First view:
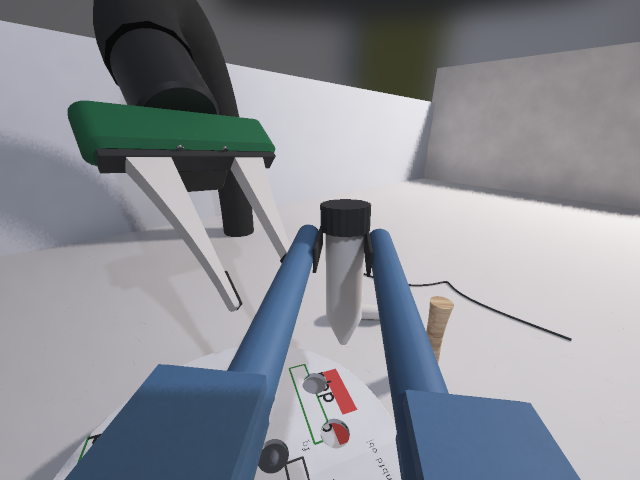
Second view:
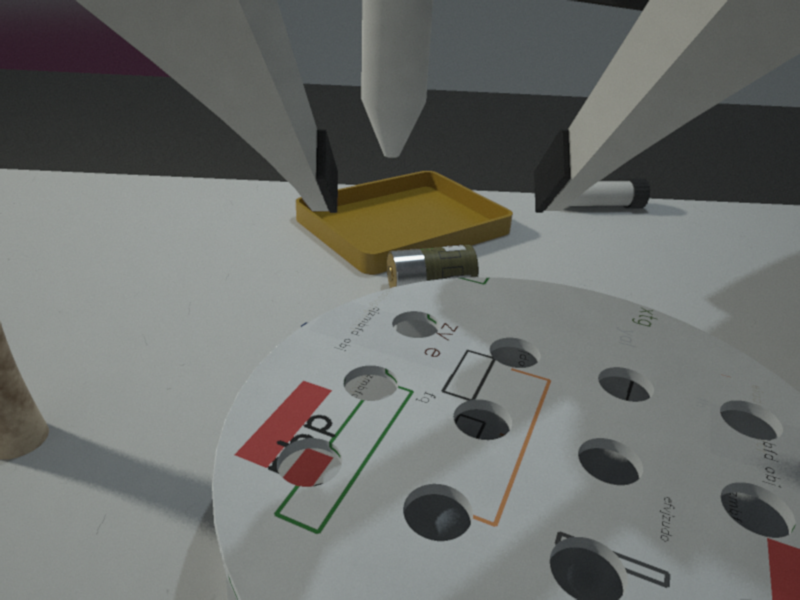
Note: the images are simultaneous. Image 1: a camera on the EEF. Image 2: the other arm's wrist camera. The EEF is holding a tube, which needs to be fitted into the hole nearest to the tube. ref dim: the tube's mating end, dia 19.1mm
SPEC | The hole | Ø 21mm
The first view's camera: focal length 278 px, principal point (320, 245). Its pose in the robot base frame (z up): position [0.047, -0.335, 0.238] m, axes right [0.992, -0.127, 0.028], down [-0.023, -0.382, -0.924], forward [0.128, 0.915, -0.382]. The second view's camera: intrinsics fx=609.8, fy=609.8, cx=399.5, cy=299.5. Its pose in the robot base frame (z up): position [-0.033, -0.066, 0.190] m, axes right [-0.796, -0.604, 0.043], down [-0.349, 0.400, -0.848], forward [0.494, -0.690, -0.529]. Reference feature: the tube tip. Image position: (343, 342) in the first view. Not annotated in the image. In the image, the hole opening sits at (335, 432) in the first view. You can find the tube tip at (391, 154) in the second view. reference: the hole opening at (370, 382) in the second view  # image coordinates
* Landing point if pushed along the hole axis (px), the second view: (383, 374)
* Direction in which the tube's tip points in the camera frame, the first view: [0.02, 0.94, 0.35]
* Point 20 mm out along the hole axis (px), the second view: (371, 339)
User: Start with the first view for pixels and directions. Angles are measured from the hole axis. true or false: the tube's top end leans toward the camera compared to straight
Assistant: false
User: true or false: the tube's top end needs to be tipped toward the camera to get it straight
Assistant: true
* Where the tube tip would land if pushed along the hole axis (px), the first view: (335, 442)
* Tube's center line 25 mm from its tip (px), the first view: (343, 304)
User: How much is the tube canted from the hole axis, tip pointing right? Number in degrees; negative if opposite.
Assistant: 2.7
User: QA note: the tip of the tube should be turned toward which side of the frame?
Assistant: Left
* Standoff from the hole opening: 87 mm
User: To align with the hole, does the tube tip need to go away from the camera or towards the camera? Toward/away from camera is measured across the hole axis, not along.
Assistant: Away
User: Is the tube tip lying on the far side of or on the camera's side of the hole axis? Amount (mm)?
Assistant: 7 mm to the camera's side
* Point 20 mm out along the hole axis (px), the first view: (336, 413)
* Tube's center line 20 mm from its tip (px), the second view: (394, 89)
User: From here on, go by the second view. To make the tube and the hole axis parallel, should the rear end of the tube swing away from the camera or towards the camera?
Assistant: Away
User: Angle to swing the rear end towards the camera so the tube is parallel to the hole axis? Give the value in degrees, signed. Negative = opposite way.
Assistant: -3.4
